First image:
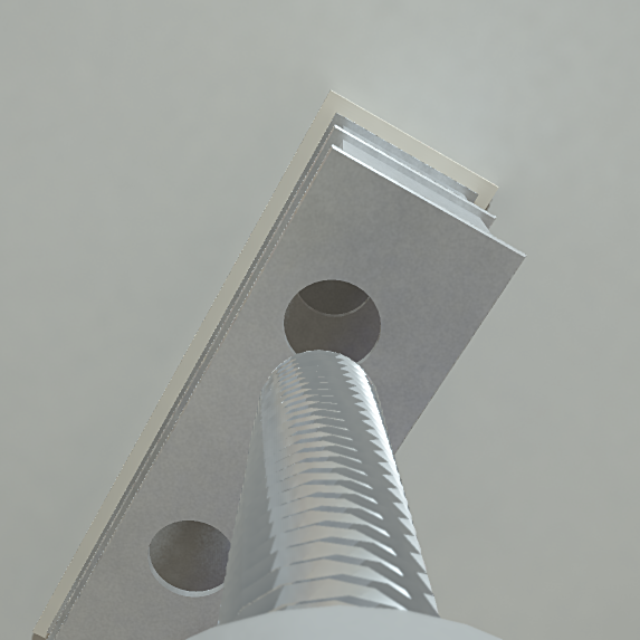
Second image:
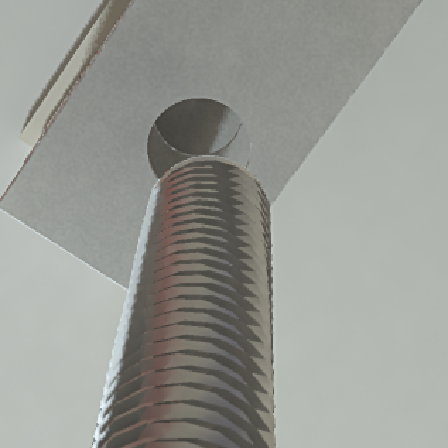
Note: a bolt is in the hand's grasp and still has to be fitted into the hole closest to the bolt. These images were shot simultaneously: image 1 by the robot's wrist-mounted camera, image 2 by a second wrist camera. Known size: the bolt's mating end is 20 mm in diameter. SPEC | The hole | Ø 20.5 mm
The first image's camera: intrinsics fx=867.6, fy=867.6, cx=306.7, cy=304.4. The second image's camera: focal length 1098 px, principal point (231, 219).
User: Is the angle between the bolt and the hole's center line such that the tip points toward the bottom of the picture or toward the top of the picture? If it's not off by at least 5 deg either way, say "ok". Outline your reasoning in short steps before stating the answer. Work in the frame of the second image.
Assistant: Tip at (209, 210)
50 mm back along its center line: (192, 373)
If it were straight, that would be at (215, 326)
The difference has a component of 48.2 px toward the bottom of the picture
At about 7.8 px/mm, that's 48.2 / 7.8 = 6.2 mm
Its tail end leans asin(6.2 / 50) = 7° that way, so its tip points toward the top of the picture
Answer: Up
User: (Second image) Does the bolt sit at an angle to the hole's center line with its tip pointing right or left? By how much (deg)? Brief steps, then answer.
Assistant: Tip at (209, 210)
50 mm back along its center line: (192, 373)
If it were straight, that would be at (215, 326)
The difference has a component of 23.9 px left
At about 8.43 px/mm, that's 23.9 / 8.43 = 2.8 mm
Its tail end leans asin(2.8 / 50) = 3° that way, so its tip points right
Answer: Right, 3 deg
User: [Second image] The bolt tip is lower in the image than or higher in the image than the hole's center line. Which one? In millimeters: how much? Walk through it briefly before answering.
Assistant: Tip at (209, 210), hole at (198, 149)
Gap along the axis ≈ 41.3 mm
Pushed straight in, it lands at (206, 152)
Its miss has a component of 3.5 px toward the bottom of the picture
Scale that way ≈ 4.95 px/mm
Offset = 3.5 / 4.95 = 0.7 mm
Answer: Lower, 0.7 mm
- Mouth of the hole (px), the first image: (331, 326)
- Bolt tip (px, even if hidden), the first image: (318, 406)
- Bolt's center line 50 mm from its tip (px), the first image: (324, 543)
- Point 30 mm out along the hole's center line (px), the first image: (329, 382)
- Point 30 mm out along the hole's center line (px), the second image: (200, 188)
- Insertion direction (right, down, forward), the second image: [-0.03, -0.28, 0.96]
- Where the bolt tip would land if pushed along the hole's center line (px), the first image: (324, 324)
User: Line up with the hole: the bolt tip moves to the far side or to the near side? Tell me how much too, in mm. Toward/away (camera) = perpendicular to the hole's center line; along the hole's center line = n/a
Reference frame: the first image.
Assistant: Far side, 0.5 mm
